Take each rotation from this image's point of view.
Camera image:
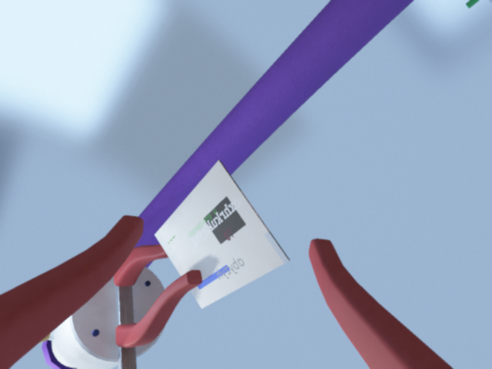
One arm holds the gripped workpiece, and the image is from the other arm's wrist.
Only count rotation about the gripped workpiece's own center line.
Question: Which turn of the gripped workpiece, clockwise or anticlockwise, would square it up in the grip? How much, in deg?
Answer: clockwise, 27.7°
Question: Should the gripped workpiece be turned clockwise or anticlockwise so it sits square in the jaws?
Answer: clockwise
